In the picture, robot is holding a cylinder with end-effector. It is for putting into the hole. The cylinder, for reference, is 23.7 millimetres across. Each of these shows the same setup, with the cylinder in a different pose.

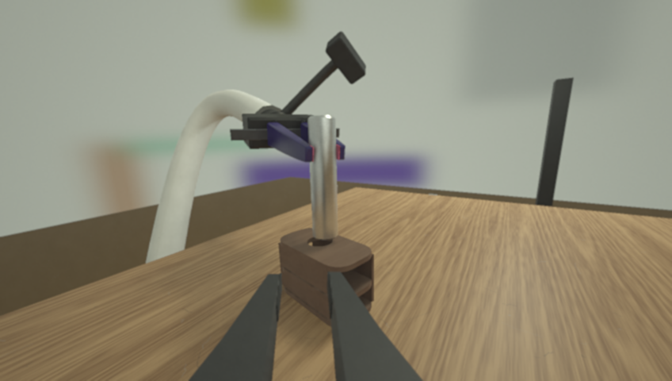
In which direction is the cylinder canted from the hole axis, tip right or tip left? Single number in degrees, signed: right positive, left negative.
-1

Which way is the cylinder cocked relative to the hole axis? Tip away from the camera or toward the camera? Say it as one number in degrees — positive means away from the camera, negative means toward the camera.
-1

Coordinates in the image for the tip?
(325, 236)

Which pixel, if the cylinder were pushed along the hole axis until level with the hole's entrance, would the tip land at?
(325, 241)

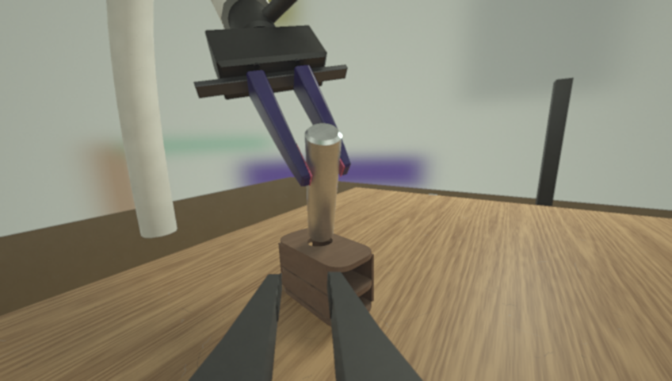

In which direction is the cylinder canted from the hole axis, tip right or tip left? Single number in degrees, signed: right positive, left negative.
-2

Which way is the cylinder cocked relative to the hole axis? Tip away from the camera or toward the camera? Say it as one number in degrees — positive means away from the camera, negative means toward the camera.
+33

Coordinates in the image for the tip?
(320, 232)

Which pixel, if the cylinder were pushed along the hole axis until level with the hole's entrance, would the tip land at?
(321, 241)

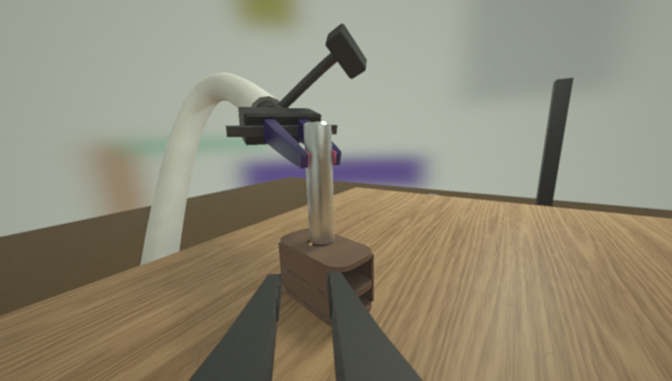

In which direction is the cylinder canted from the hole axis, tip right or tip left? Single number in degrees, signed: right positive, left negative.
0

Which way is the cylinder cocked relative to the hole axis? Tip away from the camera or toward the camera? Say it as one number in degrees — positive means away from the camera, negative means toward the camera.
0

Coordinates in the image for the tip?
(322, 241)

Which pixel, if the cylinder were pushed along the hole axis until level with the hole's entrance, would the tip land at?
(322, 241)

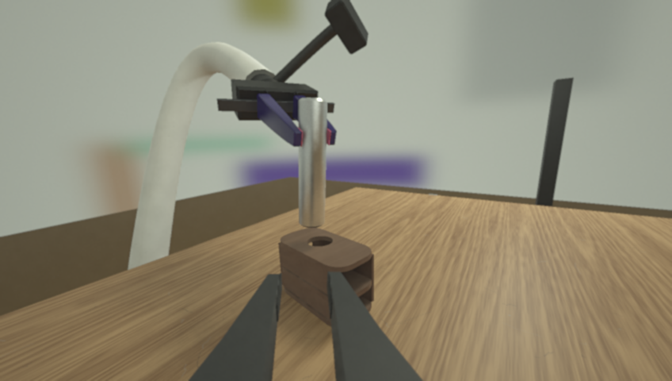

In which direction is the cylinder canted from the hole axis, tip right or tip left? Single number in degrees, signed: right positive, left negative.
-3

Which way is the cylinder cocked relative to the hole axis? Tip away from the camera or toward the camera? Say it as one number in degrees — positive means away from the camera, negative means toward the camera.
+1

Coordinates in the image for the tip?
(311, 224)

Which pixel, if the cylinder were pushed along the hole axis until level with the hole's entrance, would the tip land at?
(312, 242)

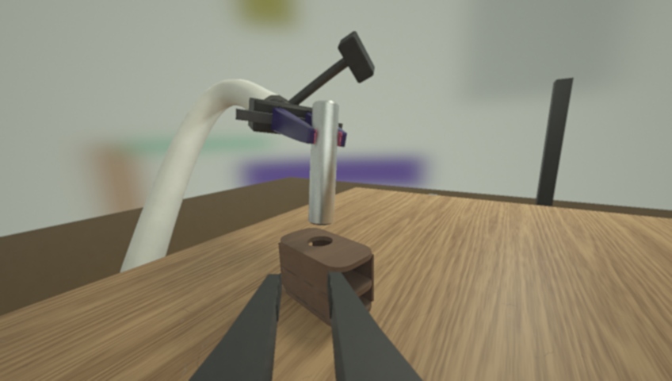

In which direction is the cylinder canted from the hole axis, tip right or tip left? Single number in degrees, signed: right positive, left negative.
-5

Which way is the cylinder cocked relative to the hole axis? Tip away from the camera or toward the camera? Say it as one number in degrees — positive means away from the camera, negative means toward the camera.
-7

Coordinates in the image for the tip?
(320, 223)

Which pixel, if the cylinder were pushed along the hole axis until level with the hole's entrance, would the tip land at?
(321, 241)

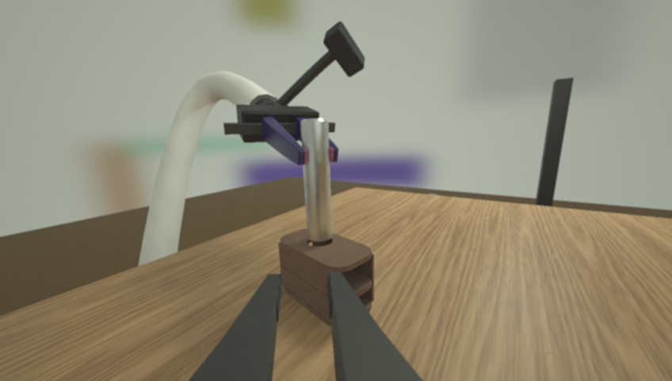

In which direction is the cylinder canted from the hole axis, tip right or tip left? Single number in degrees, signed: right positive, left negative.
0

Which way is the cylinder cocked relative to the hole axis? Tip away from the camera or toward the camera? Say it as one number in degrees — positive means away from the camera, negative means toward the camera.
0

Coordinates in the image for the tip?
(319, 238)

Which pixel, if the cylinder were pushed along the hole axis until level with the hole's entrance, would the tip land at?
(319, 241)

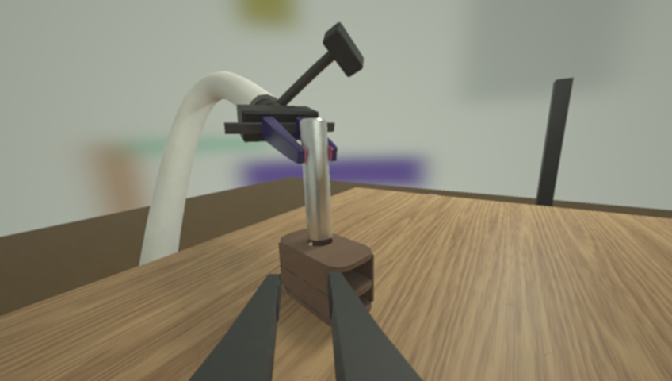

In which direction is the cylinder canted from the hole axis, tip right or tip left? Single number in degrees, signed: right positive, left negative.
+1

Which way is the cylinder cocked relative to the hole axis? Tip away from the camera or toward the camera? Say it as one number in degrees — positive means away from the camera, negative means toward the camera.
-3

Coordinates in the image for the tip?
(320, 237)

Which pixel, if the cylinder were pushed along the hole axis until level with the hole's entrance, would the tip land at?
(320, 241)

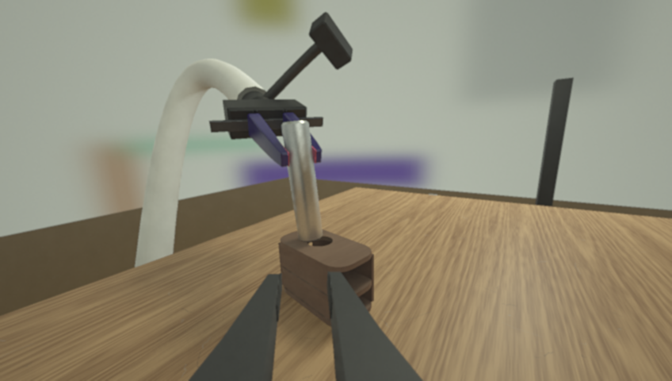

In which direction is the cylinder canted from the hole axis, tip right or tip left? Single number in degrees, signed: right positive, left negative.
+4

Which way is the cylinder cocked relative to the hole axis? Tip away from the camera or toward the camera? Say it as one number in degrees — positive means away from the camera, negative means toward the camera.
0

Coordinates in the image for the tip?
(310, 237)

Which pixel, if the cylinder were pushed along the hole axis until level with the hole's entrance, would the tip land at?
(310, 239)
